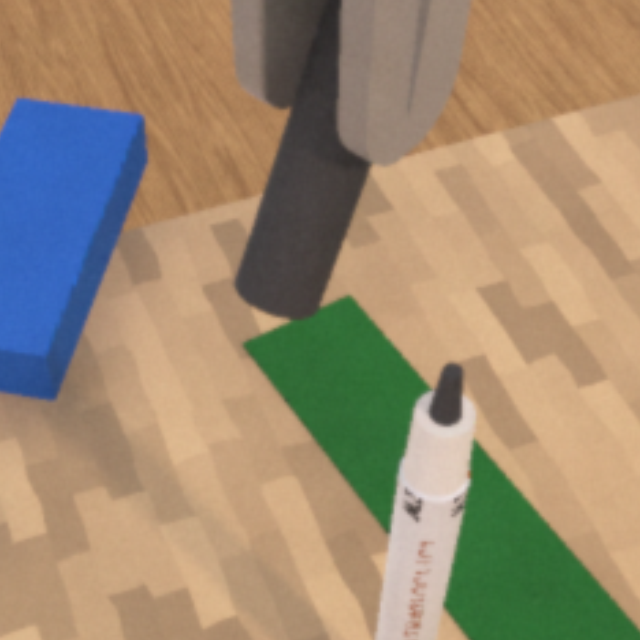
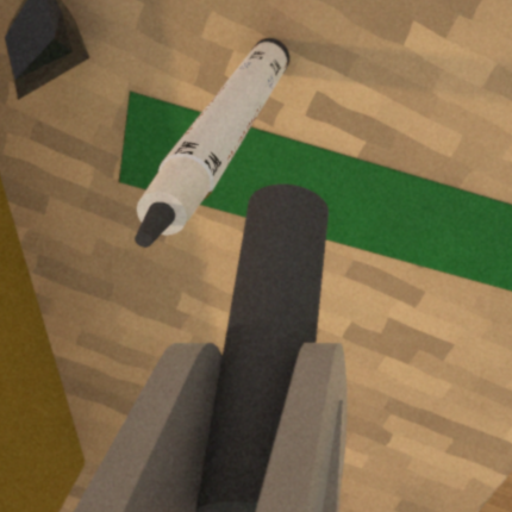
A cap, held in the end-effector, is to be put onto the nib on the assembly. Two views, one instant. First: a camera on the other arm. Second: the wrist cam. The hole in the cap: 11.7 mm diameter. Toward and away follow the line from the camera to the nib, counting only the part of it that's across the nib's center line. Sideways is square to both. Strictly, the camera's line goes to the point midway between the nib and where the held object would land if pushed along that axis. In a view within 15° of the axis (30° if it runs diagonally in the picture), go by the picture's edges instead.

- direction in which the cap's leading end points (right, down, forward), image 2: [0.00, -0.83, 0.55]
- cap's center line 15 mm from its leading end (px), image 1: x=306, y=209
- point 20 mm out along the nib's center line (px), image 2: x=99, y=302

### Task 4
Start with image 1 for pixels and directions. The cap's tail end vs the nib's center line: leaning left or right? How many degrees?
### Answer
right, 15 deg

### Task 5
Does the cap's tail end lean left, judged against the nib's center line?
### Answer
no
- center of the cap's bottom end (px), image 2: x=288, y=207
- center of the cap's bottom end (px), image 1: x=276, y=297
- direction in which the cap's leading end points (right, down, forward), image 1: [-0.28, 0.82, 0.50]

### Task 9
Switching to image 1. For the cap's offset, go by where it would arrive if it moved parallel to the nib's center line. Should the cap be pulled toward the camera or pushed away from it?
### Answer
pulled

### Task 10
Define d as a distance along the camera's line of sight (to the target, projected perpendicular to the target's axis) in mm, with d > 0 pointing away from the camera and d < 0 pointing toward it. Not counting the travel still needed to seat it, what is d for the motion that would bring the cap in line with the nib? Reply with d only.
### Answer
-8.9
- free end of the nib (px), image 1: x=452, y=370
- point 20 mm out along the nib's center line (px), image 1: x=469, y=278
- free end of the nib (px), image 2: x=143, y=240
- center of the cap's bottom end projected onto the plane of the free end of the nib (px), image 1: x=275, y=310
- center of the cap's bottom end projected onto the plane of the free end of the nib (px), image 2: x=291, y=199

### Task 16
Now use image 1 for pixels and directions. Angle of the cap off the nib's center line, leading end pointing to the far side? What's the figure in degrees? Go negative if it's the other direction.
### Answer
-22

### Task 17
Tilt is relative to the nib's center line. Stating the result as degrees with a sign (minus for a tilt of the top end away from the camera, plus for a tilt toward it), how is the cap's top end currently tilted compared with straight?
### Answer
-22°

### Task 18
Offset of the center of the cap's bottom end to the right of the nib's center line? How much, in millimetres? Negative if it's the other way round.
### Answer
-27.3

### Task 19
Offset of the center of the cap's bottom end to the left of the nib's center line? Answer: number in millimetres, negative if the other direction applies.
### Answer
27.3

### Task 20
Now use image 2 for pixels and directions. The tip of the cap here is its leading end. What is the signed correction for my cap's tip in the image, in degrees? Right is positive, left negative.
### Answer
14°

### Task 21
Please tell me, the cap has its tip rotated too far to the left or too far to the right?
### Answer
Too far to the left.
